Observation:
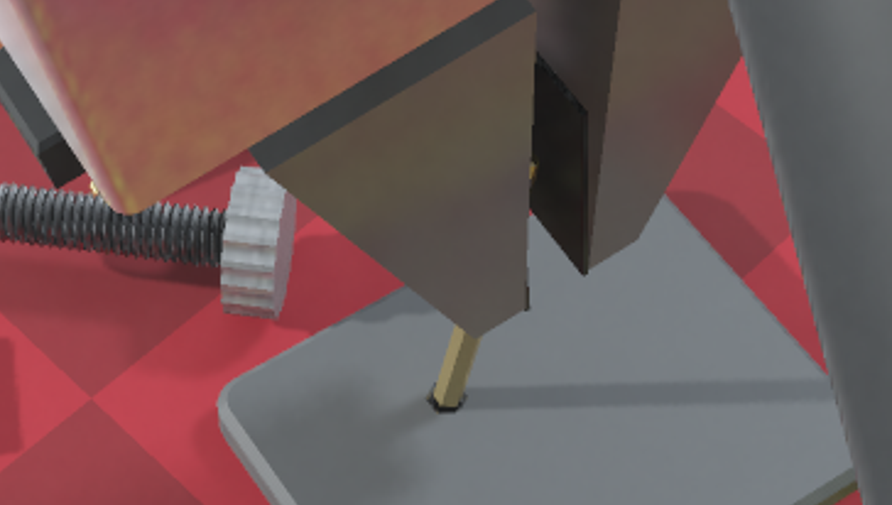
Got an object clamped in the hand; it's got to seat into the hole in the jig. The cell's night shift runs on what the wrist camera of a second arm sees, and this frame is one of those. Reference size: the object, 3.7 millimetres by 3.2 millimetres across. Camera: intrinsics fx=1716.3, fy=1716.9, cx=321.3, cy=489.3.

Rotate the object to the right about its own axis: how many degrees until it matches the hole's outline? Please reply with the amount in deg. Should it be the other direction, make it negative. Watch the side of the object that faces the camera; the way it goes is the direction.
2
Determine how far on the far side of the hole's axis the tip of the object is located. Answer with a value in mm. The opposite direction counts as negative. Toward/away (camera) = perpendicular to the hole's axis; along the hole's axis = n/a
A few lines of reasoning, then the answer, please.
Tip at (447, 397), hole at (446, 397)
Gap along the axis ≈ 0.4 mm
Pushed straight in, it lands at (447, 398)
Its miss has a component of 1.1 px nearer to the camera
Scale that way ≈ 6.88 px/mm
Offset = 1.1 / 6.88 = 0.2 mm
So: -0.2
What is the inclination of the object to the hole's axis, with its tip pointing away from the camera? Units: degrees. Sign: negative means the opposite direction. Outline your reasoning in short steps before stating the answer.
If it were straight, the object would be seen about 30° from end-on
It's seen about 39° from end-on
Its top leans 39 - 30 = 9° further from the camera, so its tip points nearer to the camera
So: -9
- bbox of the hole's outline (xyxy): [429, 384, 463, 411]
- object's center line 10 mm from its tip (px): (463, 347)
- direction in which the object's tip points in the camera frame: [-0.13, 0.56, 0.82]
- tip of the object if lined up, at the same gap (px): (446, 396)
